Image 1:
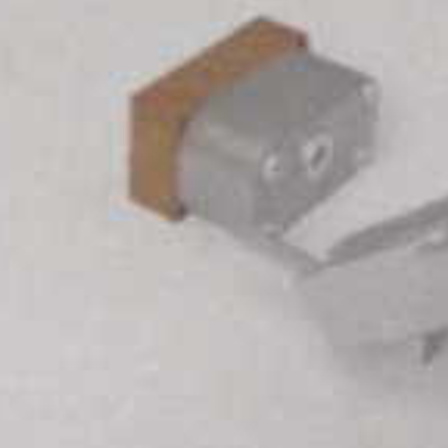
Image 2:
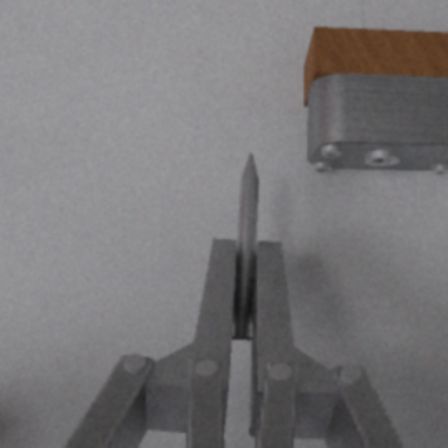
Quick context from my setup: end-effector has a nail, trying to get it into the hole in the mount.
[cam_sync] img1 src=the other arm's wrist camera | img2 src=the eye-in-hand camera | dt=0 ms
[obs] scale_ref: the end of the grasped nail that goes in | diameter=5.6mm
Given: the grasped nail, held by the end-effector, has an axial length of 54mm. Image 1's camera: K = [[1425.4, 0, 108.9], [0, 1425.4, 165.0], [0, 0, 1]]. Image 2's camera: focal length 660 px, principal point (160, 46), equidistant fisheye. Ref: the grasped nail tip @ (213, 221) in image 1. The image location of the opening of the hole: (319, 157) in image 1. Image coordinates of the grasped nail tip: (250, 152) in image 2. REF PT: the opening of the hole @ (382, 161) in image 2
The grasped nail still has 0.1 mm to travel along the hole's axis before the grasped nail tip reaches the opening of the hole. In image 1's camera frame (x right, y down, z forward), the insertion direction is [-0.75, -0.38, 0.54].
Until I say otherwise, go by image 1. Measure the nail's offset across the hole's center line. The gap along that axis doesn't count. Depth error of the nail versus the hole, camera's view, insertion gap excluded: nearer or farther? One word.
nearer

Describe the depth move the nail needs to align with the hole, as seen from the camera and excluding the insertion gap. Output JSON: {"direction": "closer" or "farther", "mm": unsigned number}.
{"direction": "farther", "mm": 33.5}

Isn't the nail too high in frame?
No

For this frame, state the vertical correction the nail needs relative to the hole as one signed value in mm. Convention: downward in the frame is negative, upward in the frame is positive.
+22.5 mm
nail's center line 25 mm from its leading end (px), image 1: (312, 271)
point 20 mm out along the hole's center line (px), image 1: (394, 191)
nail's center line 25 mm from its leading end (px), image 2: (246, 238)
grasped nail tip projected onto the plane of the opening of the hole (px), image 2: (250, 152)
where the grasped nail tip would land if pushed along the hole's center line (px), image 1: (212, 220)
